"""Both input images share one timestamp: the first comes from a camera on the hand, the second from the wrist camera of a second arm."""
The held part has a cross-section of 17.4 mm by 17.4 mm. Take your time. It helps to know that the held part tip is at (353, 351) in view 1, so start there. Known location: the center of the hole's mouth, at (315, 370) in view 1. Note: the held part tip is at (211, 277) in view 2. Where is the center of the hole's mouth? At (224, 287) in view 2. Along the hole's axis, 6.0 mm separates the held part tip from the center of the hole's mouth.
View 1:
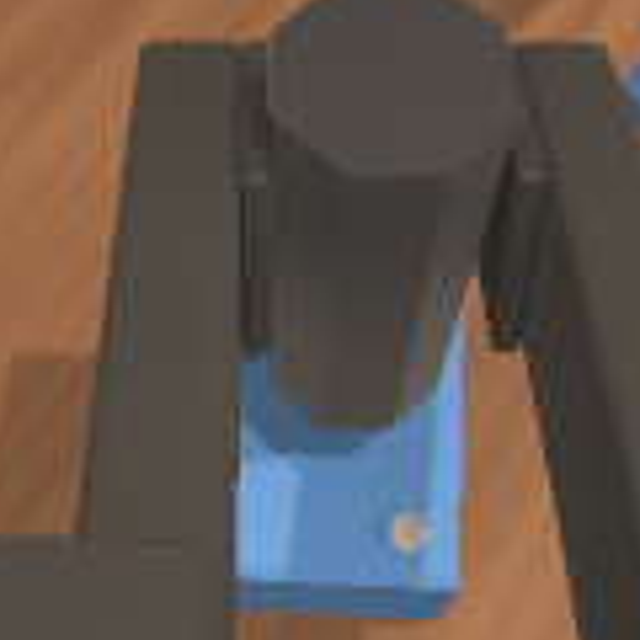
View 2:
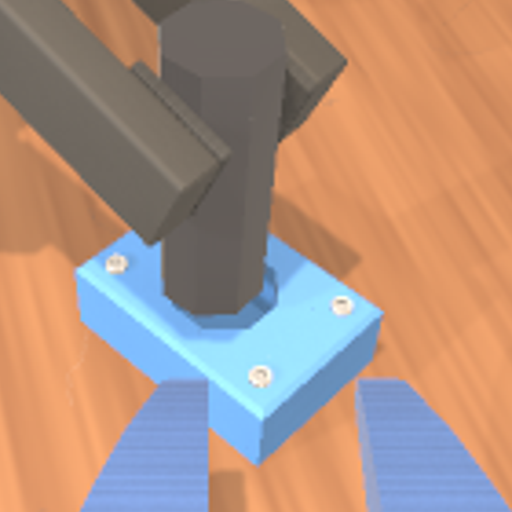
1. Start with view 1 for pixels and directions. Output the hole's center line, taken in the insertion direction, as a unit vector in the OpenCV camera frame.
[-0.01, 0.55, 0.84]

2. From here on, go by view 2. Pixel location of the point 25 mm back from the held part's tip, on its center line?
(215, 172)

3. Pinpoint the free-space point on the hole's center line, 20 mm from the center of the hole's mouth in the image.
(227, 210)

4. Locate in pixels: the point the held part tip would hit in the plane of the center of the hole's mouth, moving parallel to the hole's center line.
(210, 298)

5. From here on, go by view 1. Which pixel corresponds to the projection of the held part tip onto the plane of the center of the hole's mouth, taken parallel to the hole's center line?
(349, 372)

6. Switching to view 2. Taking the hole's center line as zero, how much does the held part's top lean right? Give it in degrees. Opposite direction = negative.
+0.6

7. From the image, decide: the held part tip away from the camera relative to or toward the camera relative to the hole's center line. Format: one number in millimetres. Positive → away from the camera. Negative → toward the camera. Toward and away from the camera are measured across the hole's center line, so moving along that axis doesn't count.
-3

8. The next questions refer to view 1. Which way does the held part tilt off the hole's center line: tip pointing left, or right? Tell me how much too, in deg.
0.9° right
